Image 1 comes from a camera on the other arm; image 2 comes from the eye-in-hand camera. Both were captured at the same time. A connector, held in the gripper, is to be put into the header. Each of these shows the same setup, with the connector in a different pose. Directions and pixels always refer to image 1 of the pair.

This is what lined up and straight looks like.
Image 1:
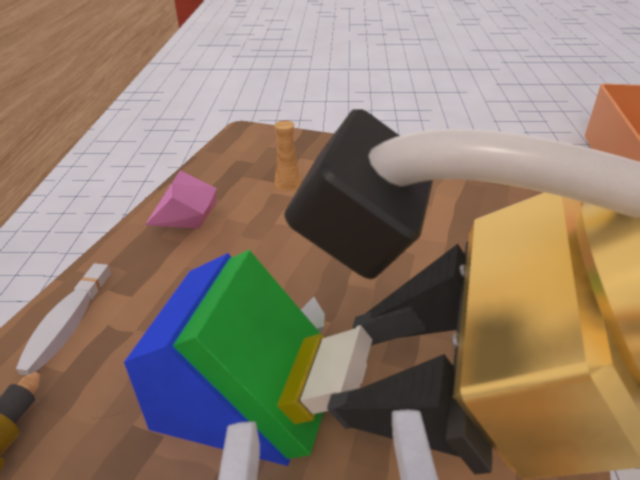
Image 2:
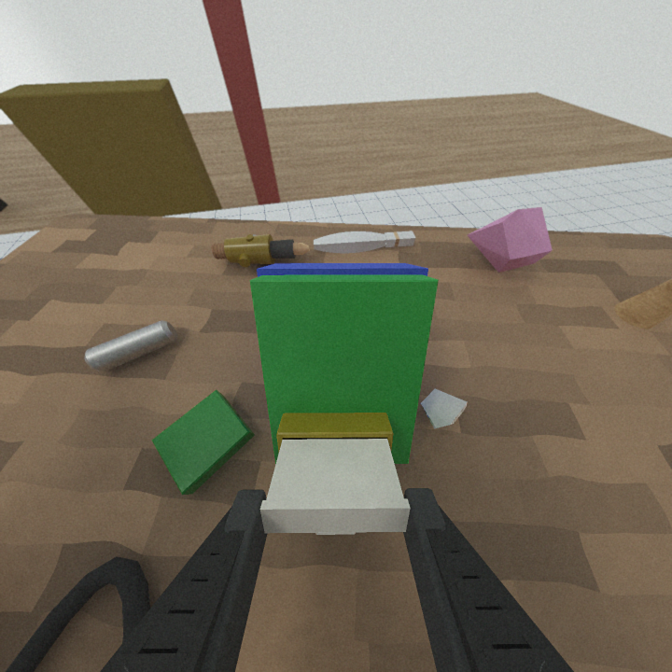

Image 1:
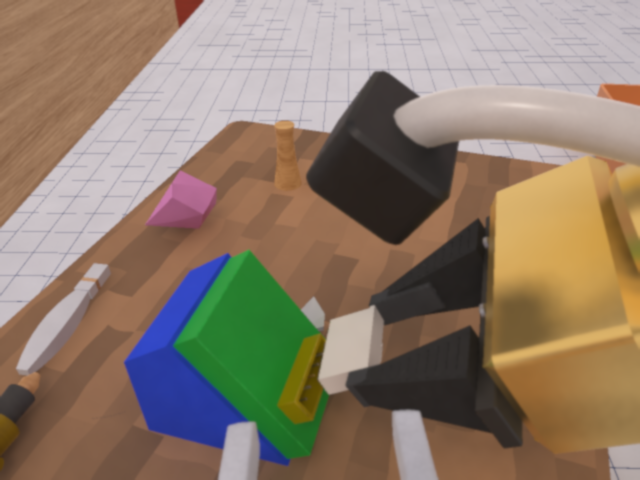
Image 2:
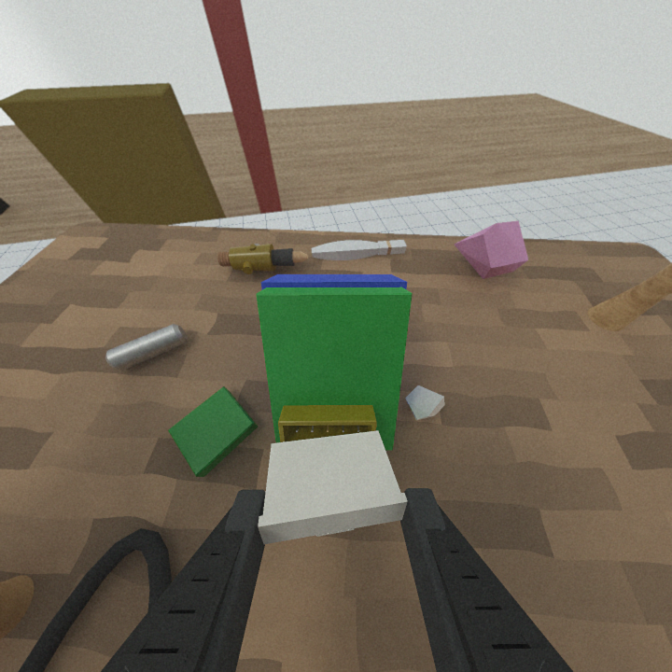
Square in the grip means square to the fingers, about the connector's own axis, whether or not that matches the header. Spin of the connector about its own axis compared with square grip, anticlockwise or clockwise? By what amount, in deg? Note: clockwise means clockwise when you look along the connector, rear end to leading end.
1° clockwise

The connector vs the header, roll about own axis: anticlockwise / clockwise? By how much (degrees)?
0°

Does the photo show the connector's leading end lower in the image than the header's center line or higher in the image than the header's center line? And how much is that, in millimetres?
6.1 mm higher
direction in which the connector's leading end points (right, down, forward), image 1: [-0.87, 0.32, 0.37]

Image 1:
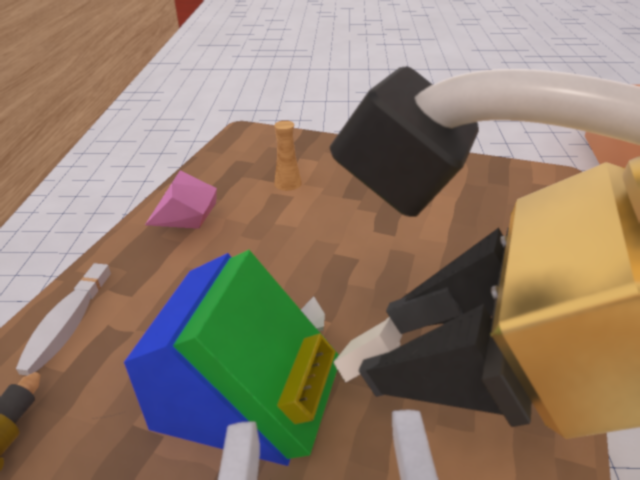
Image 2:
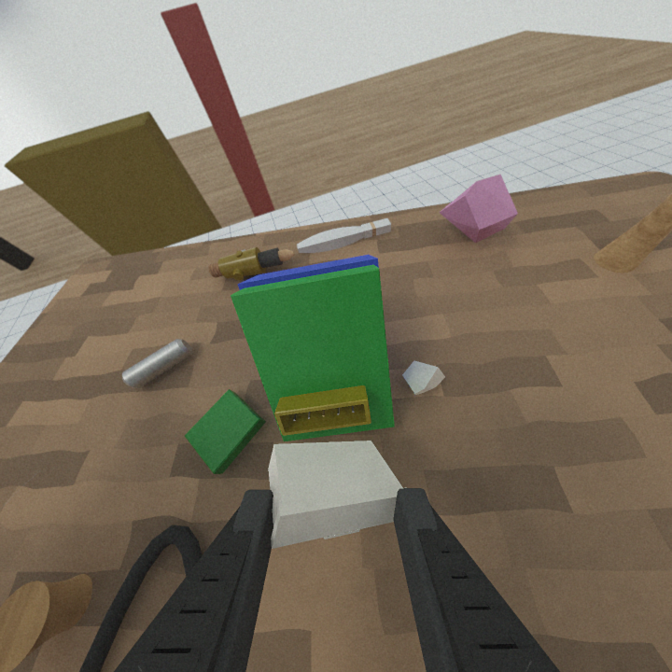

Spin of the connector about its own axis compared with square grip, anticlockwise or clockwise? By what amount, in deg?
16° clockwise

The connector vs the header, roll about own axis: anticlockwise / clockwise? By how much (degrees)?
27° clockwise

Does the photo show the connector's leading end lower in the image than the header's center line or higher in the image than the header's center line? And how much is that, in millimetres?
2.4 mm higher
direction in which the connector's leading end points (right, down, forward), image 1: [-0.81, 0.53, 0.24]

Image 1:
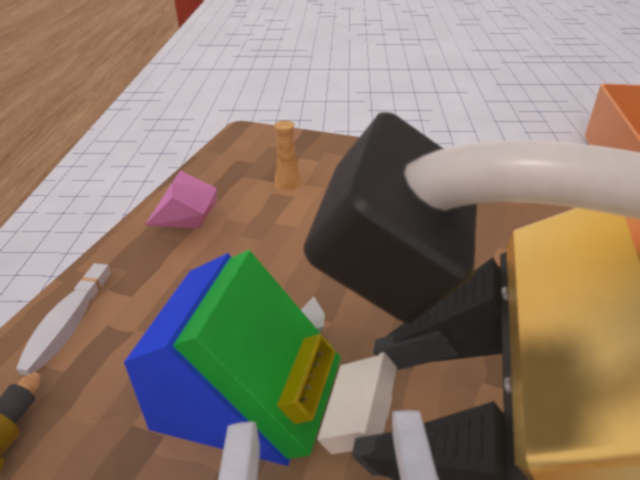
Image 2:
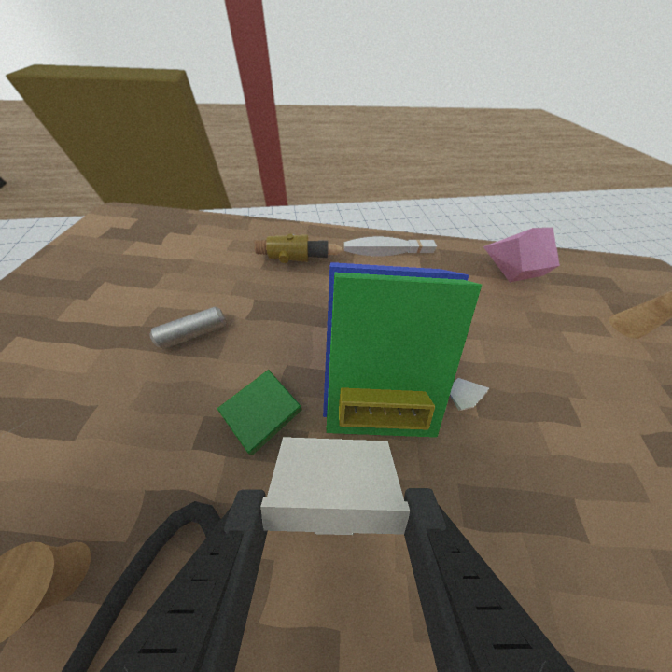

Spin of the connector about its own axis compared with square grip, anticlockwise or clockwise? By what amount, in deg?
3° clockwise

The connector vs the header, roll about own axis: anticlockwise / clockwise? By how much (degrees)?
0°

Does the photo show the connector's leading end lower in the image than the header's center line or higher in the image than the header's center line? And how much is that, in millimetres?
13.7 mm lower
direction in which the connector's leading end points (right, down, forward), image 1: [-0.77, 0.34, 0.53]

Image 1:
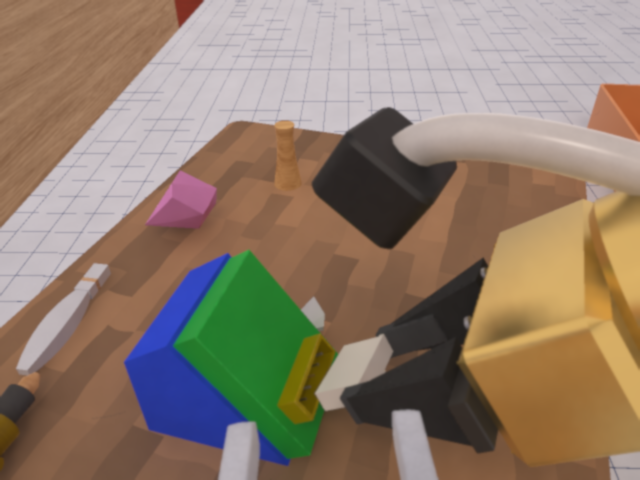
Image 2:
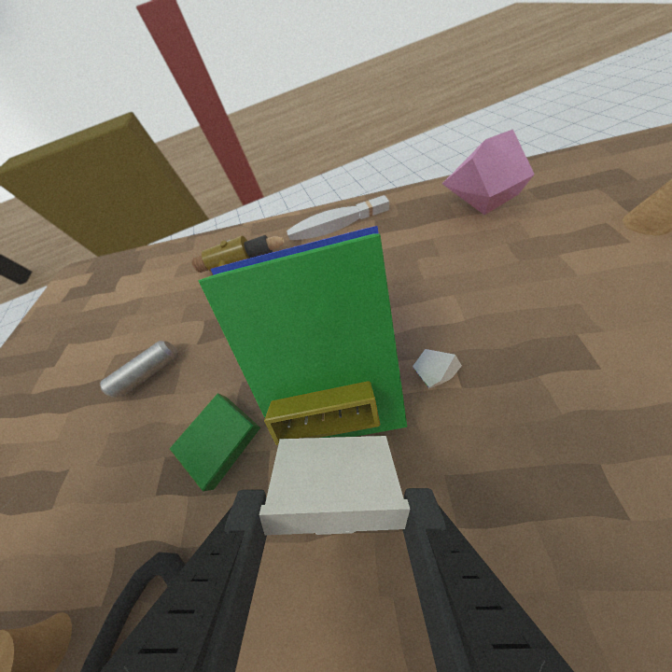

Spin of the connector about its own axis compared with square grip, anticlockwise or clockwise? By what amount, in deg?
0°

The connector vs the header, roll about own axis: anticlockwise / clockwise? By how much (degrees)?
13° clockwise

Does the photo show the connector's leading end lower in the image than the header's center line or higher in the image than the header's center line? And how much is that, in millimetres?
2.5 mm lower
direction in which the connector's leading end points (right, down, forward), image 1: [-0.80, 0.32, 0.51]
